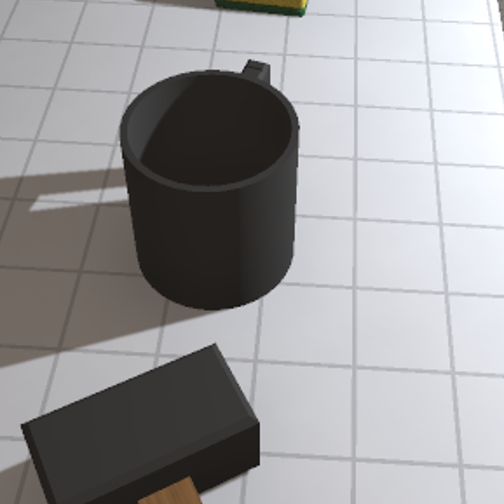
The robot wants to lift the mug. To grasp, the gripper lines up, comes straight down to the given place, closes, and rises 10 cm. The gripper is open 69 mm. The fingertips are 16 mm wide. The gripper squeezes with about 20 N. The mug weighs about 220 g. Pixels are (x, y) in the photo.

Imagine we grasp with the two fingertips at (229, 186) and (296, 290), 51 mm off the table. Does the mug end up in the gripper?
Yes.
